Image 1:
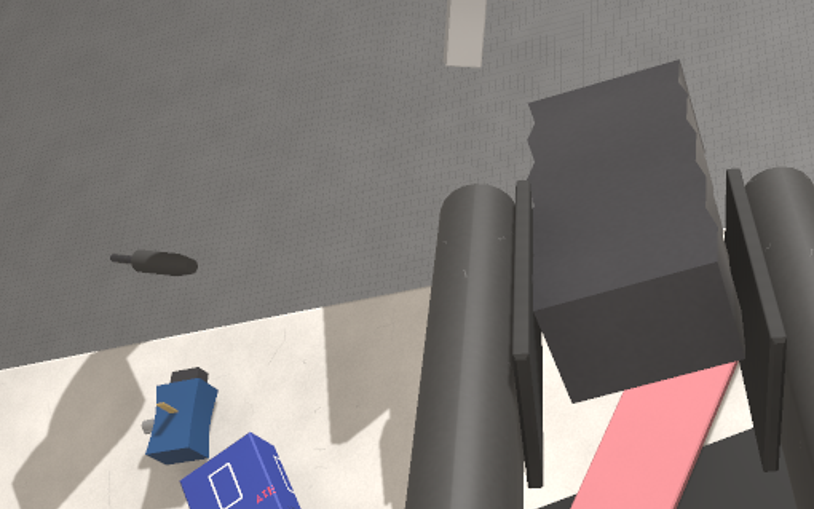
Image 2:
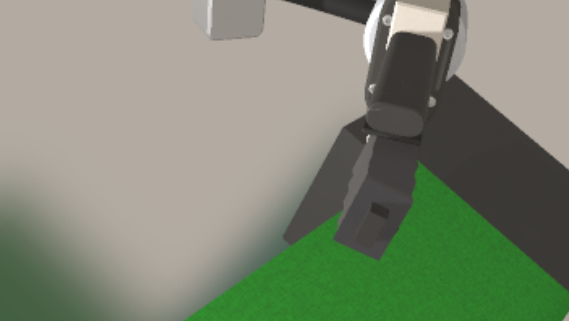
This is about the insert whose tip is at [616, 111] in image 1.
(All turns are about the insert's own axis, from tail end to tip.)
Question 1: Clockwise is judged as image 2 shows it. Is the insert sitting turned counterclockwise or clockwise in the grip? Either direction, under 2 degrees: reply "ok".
clockwise

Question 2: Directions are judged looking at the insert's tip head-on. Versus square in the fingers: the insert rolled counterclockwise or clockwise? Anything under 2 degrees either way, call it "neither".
clockwise
